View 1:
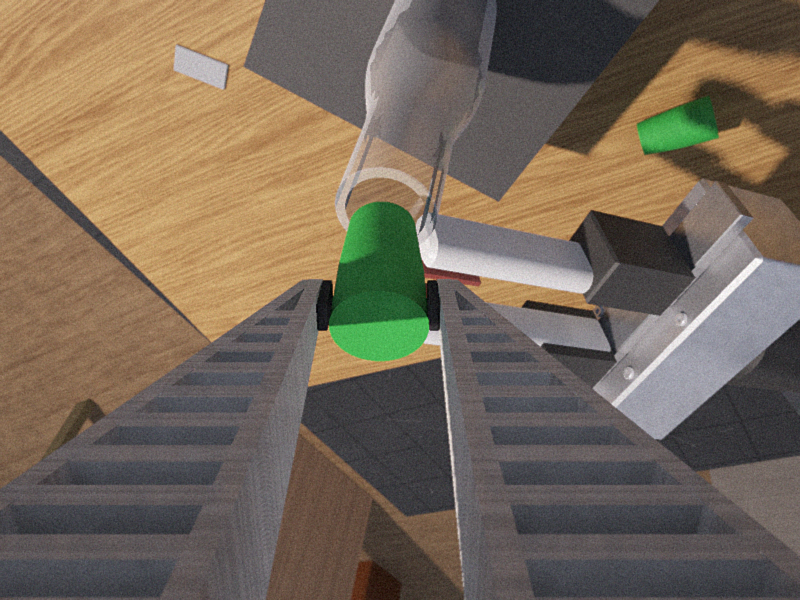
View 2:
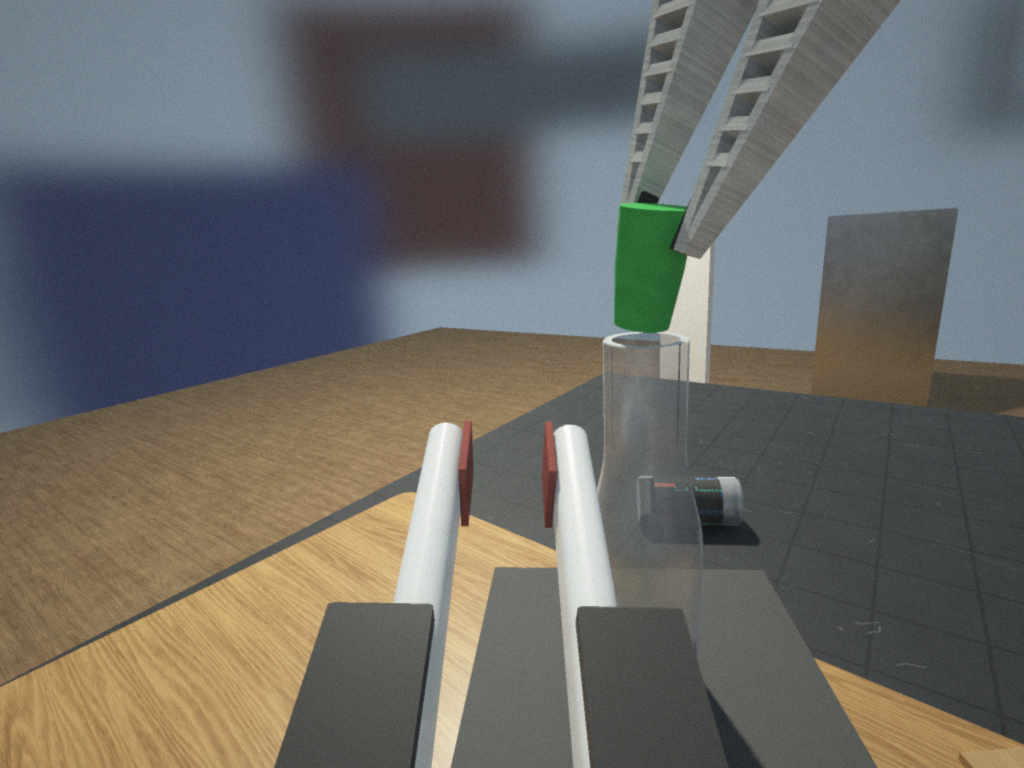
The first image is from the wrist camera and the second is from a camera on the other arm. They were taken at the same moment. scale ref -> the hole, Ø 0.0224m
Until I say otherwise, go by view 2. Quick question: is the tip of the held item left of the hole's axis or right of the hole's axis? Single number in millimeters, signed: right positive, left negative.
-1.4

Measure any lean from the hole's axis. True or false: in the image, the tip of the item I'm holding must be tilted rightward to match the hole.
True

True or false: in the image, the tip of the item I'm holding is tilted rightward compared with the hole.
False

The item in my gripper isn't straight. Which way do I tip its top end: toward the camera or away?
Away from the camera.

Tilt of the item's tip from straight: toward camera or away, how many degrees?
Away, 7°

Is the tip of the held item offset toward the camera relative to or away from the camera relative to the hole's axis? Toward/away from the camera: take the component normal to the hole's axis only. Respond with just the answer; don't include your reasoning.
Toward

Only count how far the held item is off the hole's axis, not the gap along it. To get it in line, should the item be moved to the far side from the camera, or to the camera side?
To the far side from the camera, 1.0 mm.

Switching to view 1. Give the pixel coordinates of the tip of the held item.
(382, 229)

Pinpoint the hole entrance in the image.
(385, 212)

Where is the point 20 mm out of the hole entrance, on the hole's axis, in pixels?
(370, 261)

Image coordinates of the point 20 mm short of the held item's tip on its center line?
(380, 278)

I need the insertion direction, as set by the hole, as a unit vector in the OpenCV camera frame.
[0.17, -0.70, 0.69]

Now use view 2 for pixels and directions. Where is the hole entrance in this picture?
(645, 339)

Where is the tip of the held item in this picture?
(641, 324)

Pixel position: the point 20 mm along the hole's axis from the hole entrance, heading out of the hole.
(646, 277)

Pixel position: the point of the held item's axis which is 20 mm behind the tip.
(649, 263)

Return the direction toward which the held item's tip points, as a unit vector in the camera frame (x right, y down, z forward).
[-0.03, 0.91, 0.41]

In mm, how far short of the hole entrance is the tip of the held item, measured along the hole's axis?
5.1 mm

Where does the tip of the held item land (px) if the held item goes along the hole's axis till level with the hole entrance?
(641, 339)

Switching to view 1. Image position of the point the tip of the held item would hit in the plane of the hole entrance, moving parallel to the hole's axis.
(385, 217)
